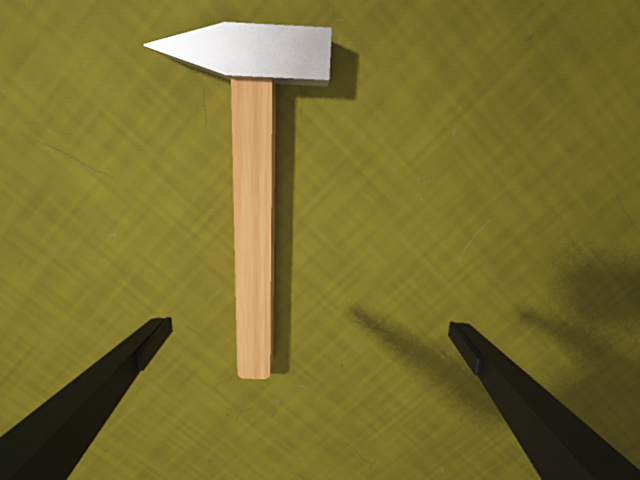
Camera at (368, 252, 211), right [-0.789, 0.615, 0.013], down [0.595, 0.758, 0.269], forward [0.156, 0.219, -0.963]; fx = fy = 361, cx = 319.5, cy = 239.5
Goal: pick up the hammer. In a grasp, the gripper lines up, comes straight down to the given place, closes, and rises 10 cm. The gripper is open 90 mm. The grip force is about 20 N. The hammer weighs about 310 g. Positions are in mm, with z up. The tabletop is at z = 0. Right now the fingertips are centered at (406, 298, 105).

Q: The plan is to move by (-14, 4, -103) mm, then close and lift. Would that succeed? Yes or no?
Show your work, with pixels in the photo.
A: Open fingertips: (259, 230) and (410, 234)
Their height above the table: 1 mm
Way in: a finger hits the hammer at (255, 233).
Answer: No

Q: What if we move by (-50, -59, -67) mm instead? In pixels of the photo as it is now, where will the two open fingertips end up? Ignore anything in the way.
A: (218, 93) and (420, 98)

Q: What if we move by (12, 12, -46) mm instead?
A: (209, 307) and (405, 311)

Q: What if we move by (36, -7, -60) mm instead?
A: (157, 295) and (338, 298)

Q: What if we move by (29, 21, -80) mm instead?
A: (216, 308) and (375, 311)
